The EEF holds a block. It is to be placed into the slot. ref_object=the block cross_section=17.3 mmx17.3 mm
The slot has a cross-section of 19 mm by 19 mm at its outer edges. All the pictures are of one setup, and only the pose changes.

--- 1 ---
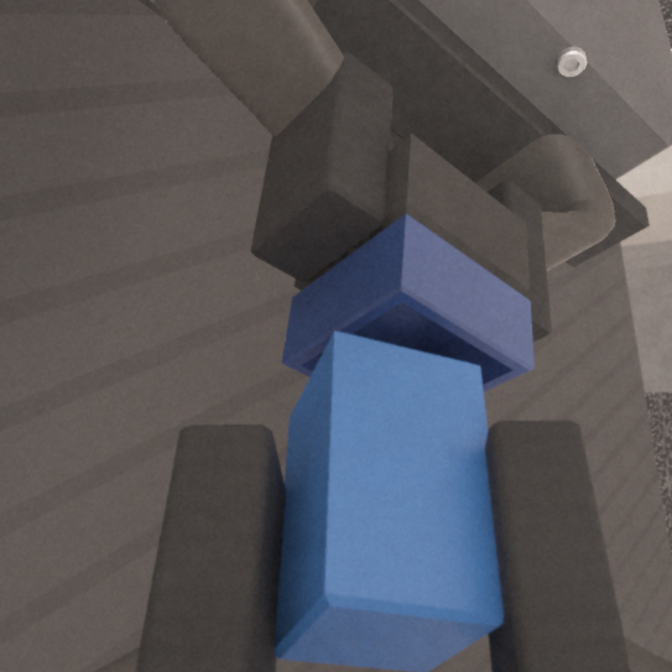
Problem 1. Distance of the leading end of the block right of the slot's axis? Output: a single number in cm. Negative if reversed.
-0.3
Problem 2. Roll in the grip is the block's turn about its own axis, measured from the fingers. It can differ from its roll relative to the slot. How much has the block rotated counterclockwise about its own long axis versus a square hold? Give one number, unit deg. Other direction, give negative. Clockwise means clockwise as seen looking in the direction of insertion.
-22
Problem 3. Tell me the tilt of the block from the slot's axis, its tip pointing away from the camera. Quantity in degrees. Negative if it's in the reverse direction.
5
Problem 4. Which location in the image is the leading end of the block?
(380, 387)

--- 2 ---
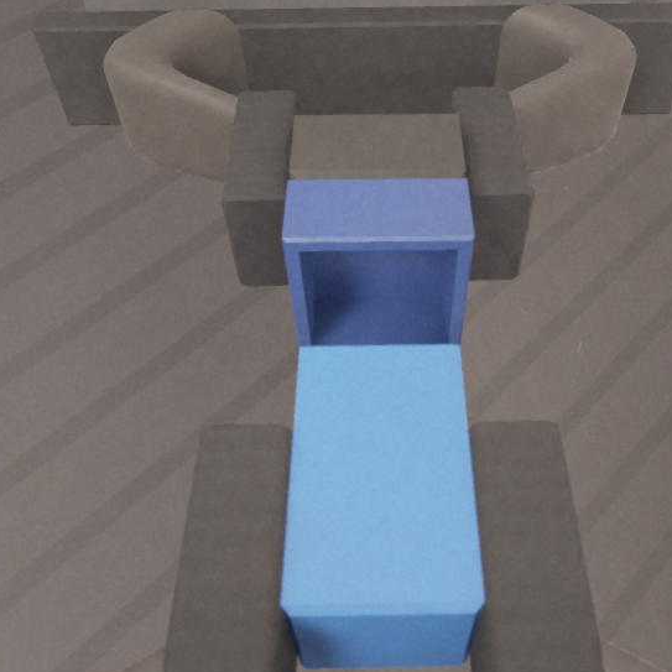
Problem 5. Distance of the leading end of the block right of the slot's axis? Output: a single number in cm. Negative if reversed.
0.0
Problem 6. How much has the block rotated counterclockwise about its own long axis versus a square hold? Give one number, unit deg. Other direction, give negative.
0
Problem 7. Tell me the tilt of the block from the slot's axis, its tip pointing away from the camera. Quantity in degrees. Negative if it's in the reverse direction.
0
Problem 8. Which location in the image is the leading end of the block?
(380, 387)

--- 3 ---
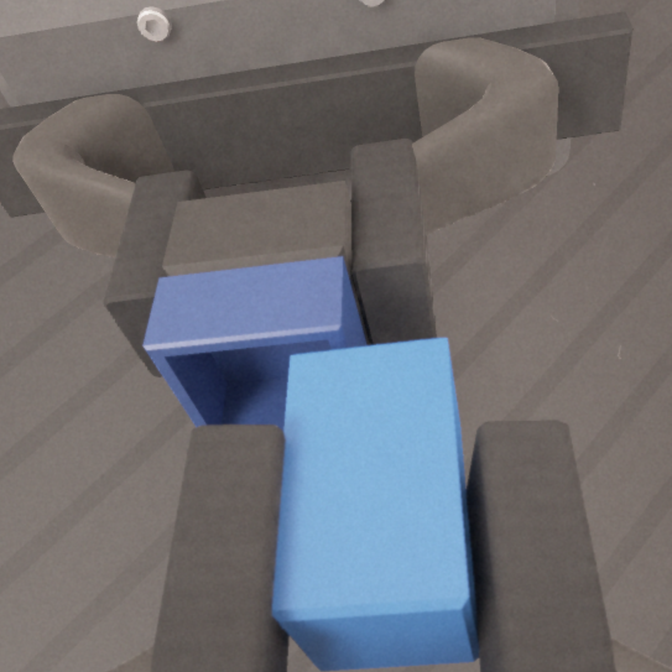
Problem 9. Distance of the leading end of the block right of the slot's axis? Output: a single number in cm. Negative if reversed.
1.3
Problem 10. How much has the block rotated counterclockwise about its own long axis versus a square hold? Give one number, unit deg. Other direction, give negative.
9
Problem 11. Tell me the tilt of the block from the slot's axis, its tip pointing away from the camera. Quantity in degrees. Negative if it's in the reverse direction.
0
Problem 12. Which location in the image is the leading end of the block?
(381, 387)

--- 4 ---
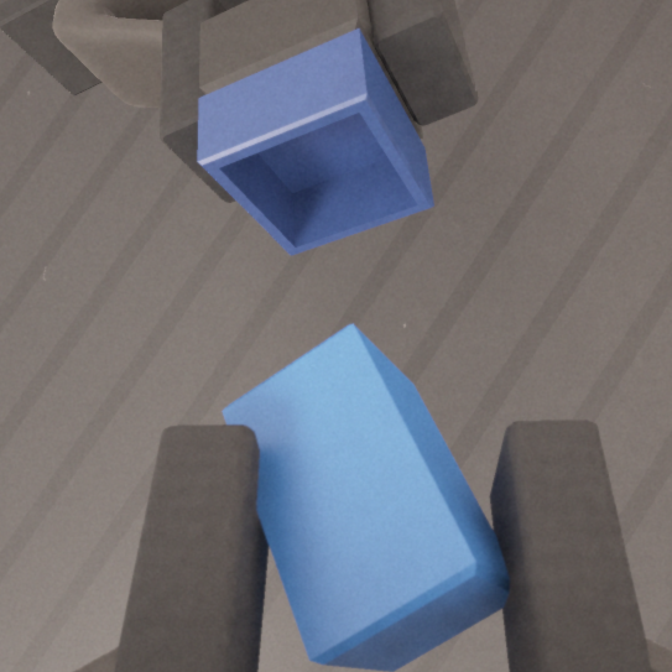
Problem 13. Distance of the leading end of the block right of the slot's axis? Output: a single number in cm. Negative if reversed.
-0.2
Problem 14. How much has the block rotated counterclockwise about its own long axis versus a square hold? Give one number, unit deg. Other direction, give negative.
26
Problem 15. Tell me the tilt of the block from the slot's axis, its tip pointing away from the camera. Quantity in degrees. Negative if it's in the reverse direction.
10
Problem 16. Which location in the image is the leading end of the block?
(322, 391)

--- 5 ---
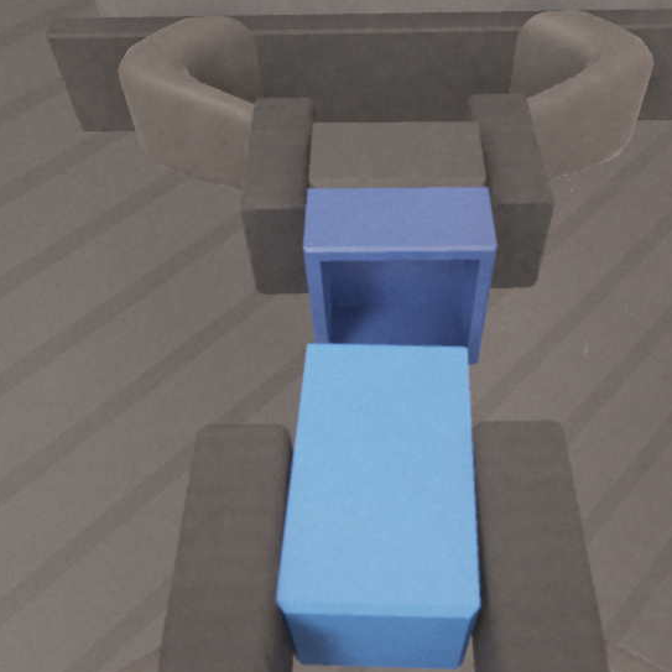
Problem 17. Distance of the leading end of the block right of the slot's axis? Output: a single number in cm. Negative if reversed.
-0.2
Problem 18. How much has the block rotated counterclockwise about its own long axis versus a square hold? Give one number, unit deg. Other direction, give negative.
0
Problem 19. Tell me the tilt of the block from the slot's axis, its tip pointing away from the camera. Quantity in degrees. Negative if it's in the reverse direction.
0
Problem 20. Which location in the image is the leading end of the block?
(387, 386)

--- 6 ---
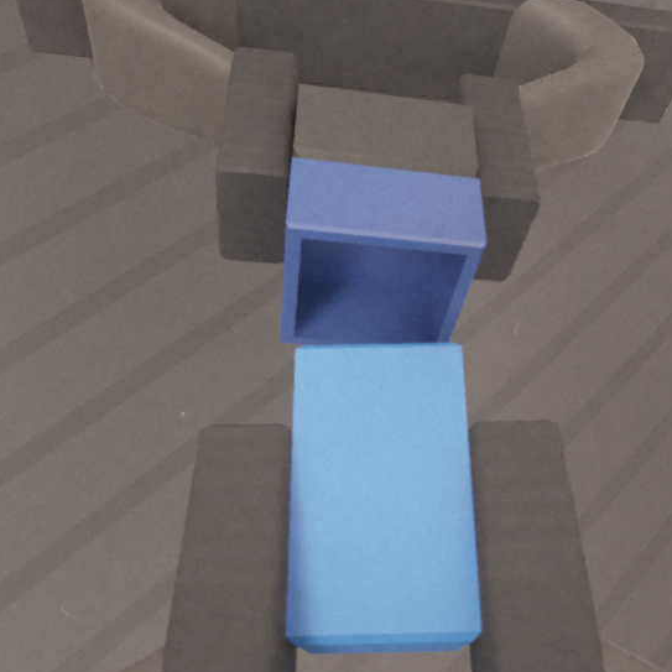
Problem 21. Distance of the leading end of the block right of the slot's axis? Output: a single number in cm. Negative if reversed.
0.1
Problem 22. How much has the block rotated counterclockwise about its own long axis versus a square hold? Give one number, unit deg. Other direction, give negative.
0
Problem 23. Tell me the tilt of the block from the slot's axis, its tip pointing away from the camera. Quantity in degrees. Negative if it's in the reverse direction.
-10
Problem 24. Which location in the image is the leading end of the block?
(379, 374)

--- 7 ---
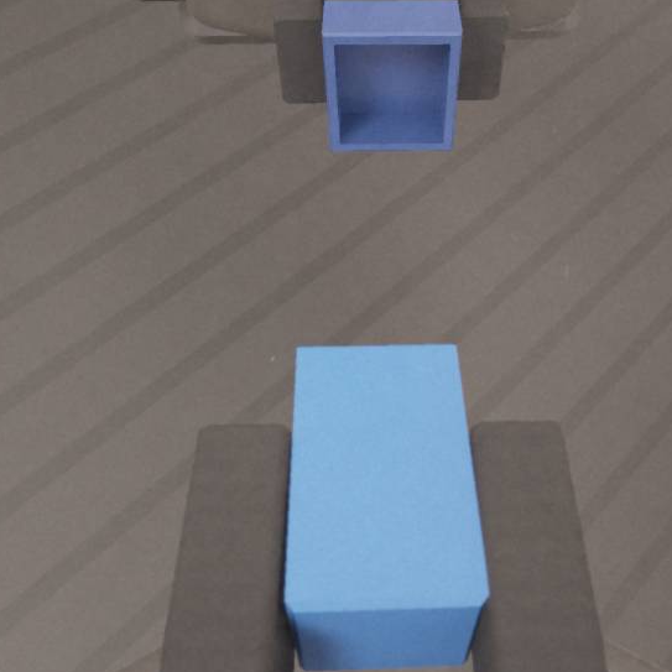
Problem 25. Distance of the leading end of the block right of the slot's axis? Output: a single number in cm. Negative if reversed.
-0.3
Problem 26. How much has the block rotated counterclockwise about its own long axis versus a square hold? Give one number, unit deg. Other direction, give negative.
-1
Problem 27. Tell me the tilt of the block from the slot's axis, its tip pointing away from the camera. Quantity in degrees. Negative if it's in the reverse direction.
2
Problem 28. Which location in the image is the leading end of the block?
(375, 389)
